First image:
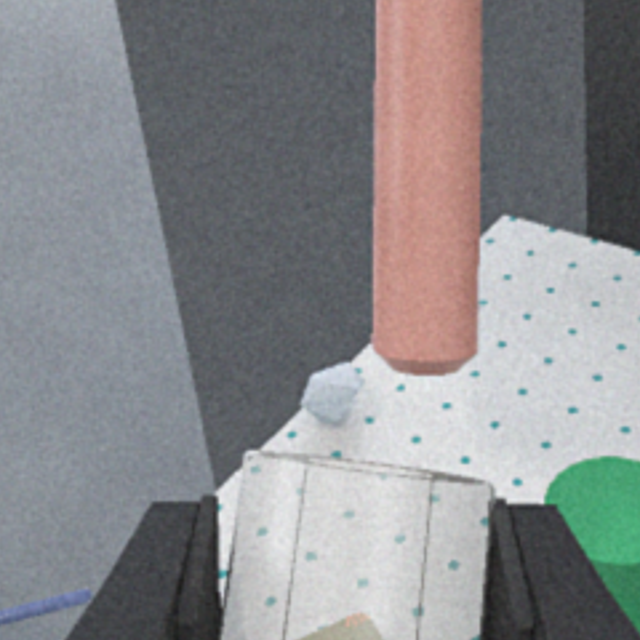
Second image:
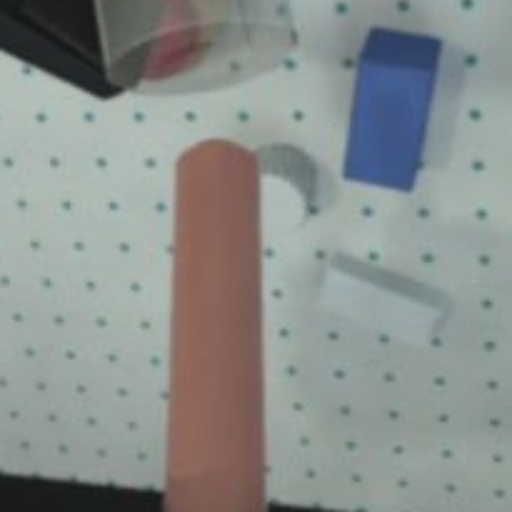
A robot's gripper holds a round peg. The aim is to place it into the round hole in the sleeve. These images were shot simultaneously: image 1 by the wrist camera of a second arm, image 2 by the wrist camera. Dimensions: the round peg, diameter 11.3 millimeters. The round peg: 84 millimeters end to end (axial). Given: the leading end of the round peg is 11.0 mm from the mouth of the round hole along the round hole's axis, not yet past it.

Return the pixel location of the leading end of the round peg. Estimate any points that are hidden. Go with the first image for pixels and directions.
x=425, y=368
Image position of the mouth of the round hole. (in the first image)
x=369, y=467
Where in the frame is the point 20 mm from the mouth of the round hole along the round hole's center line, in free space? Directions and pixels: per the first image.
x=392, y=273
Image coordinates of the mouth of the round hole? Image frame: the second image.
x=203, y=61
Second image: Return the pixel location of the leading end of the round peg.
x=217, y=154
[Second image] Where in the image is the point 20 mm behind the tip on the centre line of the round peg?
x=216, y=288
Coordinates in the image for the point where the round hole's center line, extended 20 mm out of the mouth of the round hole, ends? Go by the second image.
x=231, y=207
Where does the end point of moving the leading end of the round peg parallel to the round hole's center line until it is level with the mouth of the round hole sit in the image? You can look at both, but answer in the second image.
x=203, y=77
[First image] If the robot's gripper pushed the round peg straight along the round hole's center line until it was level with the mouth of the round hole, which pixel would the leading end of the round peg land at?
x=414, y=475
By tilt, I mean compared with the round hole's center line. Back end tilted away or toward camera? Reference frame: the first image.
toward
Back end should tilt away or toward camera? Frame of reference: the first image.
away
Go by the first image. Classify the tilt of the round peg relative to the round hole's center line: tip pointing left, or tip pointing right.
Right
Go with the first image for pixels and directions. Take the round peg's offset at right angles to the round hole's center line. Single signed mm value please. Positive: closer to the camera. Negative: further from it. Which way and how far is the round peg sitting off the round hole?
-4.2
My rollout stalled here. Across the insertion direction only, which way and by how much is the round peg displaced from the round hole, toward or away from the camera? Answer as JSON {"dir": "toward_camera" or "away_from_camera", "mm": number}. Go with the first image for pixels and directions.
{"dir": "away_from_camera", "mm": 4.2}
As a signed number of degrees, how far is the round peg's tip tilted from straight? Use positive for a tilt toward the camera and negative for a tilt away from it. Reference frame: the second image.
-18°
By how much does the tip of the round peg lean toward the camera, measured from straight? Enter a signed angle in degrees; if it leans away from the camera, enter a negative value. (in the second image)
-18°
